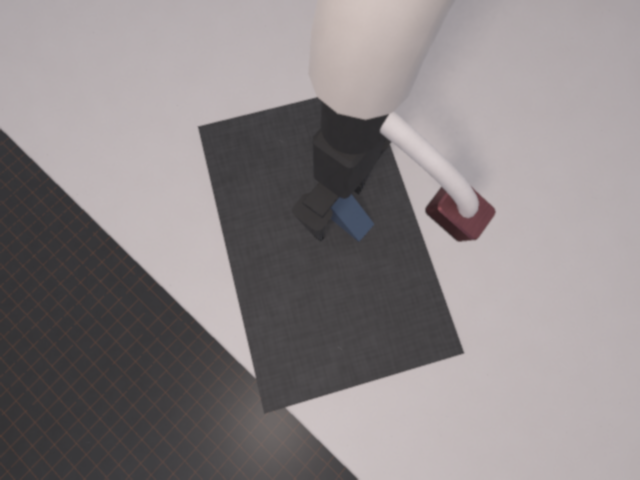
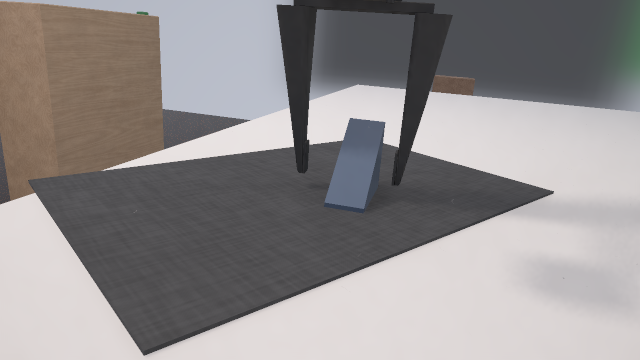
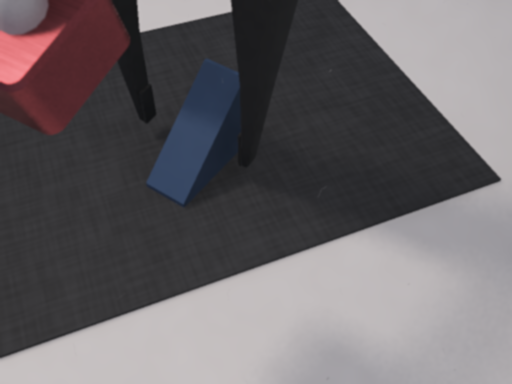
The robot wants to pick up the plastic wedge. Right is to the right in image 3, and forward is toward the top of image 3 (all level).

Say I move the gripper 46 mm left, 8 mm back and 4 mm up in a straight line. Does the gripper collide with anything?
Yes.
